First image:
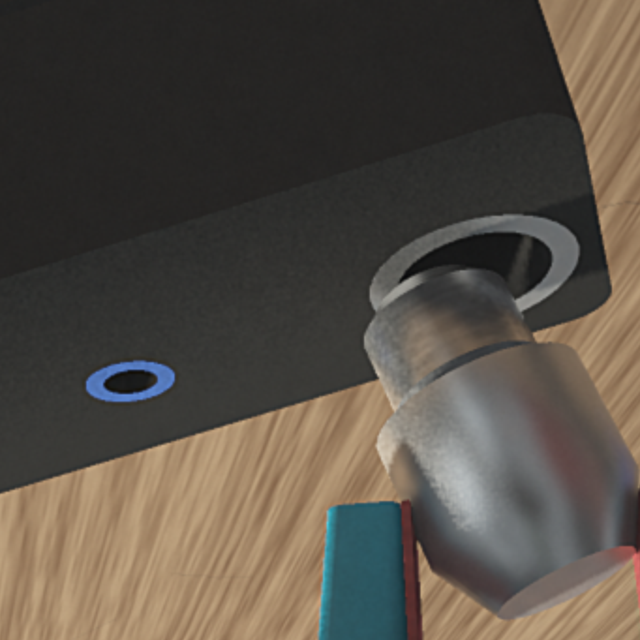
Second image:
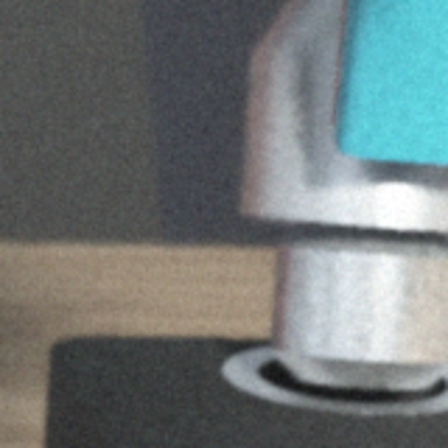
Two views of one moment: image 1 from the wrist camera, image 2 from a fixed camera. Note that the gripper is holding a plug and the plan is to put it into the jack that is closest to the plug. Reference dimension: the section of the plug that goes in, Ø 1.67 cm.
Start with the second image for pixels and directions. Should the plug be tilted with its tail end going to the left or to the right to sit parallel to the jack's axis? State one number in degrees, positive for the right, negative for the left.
1
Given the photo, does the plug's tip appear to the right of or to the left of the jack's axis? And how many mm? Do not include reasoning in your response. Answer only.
0.8 mm right
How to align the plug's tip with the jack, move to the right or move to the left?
left
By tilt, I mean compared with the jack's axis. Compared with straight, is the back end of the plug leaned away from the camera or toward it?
Away from the camera
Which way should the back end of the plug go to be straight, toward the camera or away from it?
Toward the camera, by 11°.
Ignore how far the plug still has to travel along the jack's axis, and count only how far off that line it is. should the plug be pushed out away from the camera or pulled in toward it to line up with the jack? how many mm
pushed out away from the camera, 5.6 mm
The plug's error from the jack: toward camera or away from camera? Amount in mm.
Toward camera, 5.6 mm.
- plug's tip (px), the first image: [427, 297]
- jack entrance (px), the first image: [475, 276]
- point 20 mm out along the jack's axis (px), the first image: [520, 442]
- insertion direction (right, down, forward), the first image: [-0.25, -0.89, 0.38]
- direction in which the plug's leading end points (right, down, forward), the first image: [-0.42, -0.84, 0.35]
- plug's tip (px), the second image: [363, 382]
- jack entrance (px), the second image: [353, 378]
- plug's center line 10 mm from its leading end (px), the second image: [371, 269]
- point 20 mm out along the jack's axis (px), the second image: [373, 161]
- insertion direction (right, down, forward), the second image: [-0.12, 0.97, 0.20]
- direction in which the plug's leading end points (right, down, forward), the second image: [-0.07, 1.00, 0.02]
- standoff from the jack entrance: 1.2 mm
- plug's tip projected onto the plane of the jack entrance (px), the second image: [361, 395]
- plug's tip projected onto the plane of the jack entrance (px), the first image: [424, 288]
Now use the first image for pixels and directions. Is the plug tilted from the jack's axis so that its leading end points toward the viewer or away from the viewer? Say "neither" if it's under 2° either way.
neither
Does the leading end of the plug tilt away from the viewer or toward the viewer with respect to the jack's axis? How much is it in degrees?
1° toward
